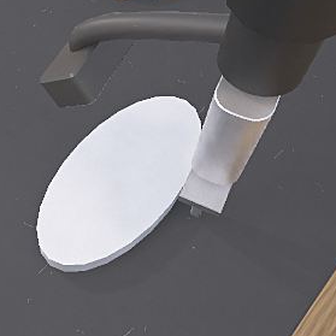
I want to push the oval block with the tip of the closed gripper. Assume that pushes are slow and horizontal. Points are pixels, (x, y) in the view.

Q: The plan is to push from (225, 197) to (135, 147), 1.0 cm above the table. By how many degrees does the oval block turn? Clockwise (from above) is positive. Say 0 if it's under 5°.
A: -24

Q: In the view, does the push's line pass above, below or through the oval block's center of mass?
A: Above it

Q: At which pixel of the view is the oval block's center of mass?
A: (123, 176)

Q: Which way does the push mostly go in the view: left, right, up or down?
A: left
